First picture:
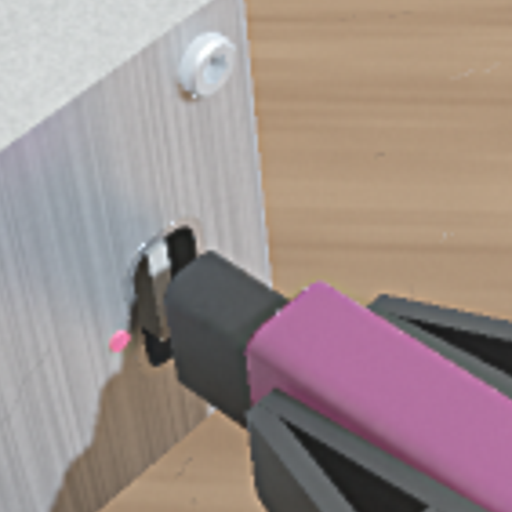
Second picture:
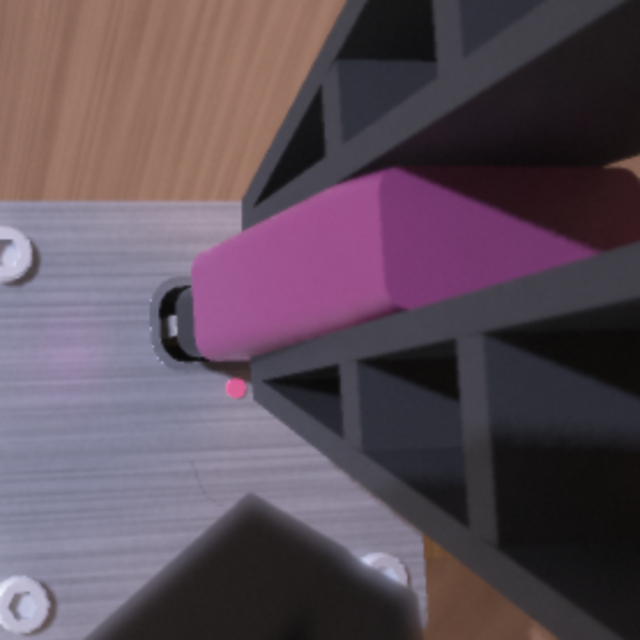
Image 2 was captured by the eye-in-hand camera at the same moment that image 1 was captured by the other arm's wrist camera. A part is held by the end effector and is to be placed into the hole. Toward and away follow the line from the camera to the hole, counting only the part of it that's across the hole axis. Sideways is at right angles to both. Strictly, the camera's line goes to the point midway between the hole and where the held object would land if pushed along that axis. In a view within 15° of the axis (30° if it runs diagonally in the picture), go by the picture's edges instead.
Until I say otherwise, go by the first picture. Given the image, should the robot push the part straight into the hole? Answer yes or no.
Yes. It's lined up and straight, so push it straight in.
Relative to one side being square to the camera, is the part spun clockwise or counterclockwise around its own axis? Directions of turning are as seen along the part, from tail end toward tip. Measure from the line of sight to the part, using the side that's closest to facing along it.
clockwise
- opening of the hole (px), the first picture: (170, 297)
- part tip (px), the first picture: (195, 317)
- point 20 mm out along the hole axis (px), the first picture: (334, 409)
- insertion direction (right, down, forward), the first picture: [-0.75, -0.44, 0.49]
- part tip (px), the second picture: (245, 321)
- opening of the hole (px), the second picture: (231, 323)
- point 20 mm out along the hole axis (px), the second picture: (329, 292)
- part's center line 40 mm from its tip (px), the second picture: (514, 237)
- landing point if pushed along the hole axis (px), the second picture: (230, 325)
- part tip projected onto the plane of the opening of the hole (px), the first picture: (168, 298)
